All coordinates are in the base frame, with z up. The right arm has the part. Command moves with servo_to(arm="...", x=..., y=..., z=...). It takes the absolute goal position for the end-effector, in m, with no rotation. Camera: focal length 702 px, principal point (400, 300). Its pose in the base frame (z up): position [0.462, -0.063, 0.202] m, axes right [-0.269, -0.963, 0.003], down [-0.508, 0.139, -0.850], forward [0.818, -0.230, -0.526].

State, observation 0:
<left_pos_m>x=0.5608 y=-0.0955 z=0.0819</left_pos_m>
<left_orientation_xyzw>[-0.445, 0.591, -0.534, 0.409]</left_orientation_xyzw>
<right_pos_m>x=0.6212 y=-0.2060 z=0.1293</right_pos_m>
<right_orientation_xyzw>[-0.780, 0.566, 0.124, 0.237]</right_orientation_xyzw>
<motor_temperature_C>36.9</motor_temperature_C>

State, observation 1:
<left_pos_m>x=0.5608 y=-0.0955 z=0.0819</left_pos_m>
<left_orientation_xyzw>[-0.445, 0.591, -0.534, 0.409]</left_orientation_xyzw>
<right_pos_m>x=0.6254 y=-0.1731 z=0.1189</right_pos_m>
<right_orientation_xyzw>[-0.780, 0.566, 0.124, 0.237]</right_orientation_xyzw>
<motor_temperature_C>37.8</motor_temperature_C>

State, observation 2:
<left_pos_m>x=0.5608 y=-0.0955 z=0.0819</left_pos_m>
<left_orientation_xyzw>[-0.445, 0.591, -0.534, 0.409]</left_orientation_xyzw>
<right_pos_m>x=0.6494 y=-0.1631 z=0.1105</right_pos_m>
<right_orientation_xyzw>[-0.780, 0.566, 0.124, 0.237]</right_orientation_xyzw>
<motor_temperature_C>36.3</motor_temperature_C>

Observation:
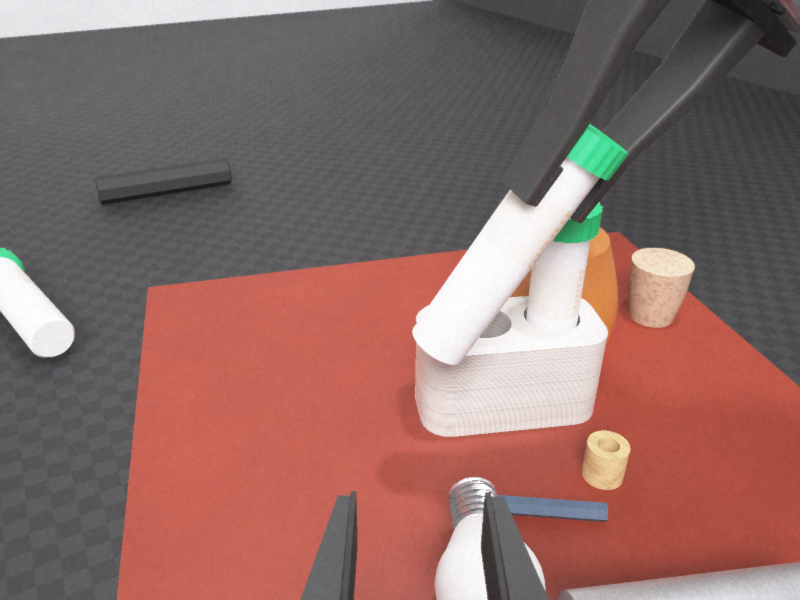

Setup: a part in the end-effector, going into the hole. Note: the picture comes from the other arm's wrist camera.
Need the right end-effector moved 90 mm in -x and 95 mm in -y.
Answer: servo_to(arm="right", x=0.5594, y=-0.2581, z=0.1105)
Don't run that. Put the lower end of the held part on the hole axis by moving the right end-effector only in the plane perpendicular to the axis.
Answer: servo_to(arm="right", x=0.6779, y=-0.1932, z=0.1105)
